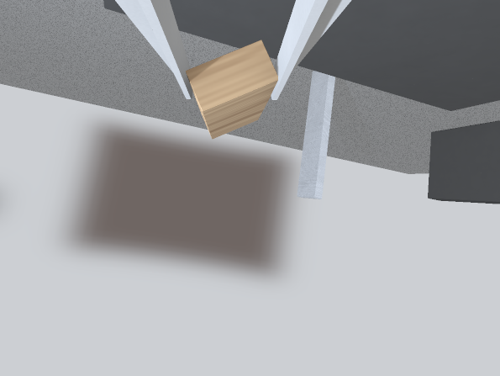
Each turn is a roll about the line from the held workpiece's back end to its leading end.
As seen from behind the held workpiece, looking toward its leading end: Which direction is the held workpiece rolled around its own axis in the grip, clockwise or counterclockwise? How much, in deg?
Counterclockwise, 24°
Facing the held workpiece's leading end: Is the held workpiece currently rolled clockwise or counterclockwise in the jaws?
Clockwise
